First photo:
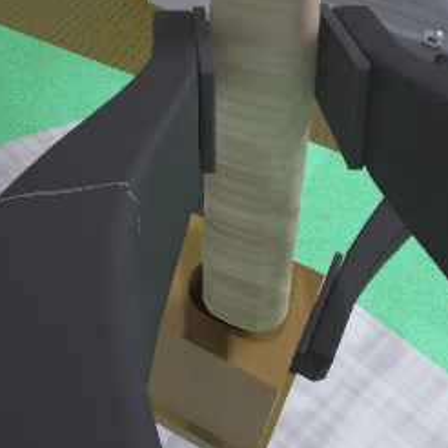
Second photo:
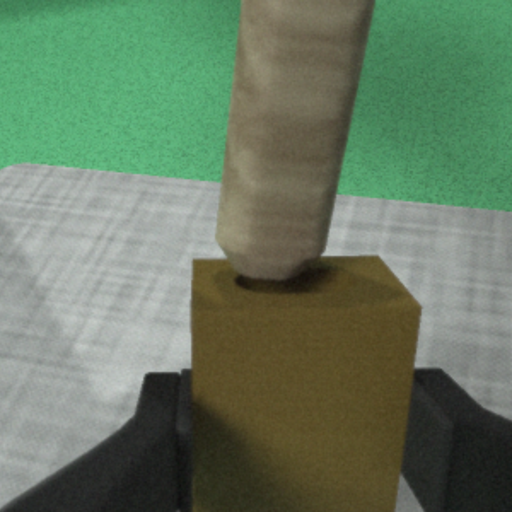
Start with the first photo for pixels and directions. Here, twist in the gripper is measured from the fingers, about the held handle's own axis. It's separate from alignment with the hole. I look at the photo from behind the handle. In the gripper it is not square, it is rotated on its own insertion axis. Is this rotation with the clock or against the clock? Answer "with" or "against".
with
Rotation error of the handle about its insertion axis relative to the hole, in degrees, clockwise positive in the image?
-4
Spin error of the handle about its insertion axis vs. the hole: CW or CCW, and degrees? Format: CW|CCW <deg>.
CCW 4
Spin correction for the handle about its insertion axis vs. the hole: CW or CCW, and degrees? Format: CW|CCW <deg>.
CW 4
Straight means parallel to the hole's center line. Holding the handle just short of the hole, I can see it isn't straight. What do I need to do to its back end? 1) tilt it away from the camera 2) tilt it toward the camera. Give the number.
2
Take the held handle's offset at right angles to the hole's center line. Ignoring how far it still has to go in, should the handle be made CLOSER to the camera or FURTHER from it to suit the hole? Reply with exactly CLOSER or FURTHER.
FURTHER
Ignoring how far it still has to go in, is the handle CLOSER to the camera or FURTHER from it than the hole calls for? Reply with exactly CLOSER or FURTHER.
CLOSER
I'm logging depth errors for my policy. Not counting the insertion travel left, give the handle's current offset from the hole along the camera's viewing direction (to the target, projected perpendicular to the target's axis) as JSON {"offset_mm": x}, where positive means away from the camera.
{"offset_mm": -3.5}
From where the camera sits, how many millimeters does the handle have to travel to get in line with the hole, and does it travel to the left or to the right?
3.1 mm, to the left
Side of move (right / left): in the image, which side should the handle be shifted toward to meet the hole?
Left
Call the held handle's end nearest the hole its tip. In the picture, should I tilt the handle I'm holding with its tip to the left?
Yes
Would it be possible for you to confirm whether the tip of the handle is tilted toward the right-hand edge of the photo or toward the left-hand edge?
It is tilted toward the right-hand edge.
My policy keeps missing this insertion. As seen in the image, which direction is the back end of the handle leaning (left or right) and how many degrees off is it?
Left, 5 degrees
